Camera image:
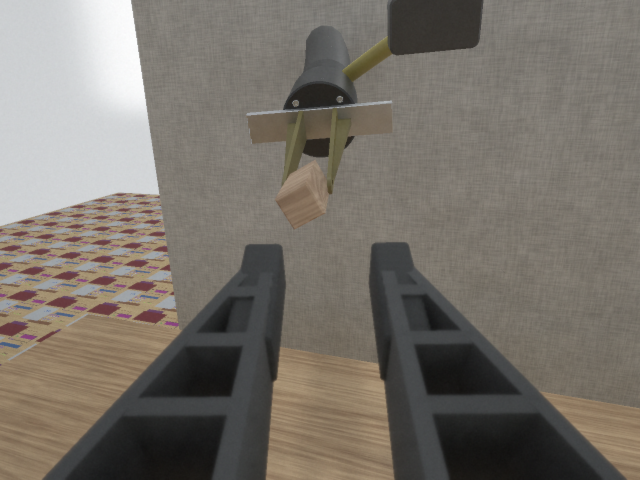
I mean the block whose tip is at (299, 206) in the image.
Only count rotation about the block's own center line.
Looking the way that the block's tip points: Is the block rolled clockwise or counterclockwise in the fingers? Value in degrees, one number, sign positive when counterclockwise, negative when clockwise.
-25.3
